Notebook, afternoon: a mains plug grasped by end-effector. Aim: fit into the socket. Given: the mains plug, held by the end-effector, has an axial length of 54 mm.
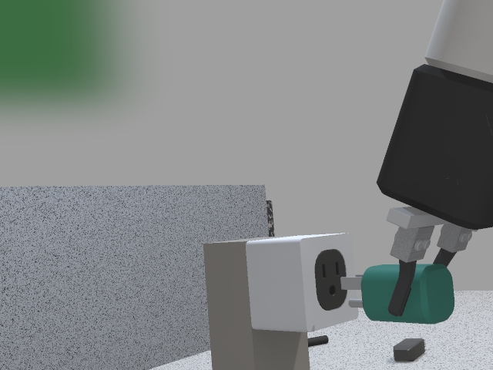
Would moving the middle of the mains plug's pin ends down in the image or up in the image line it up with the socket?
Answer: up
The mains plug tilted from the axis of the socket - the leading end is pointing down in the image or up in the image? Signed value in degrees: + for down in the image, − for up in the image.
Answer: -1
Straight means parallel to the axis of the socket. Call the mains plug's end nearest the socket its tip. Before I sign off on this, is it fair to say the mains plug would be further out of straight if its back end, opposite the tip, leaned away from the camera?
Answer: No
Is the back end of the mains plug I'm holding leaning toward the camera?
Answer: Yes.
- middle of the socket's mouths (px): (331, 279)
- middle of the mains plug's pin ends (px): (349, 291)
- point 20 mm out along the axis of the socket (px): (363, 279)
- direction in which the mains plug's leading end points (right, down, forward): [-0.69, 0.09, 0.72]
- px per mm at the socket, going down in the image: 1.9
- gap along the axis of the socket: 11.3 mm
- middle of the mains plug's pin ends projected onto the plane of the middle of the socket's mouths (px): (331, 291)
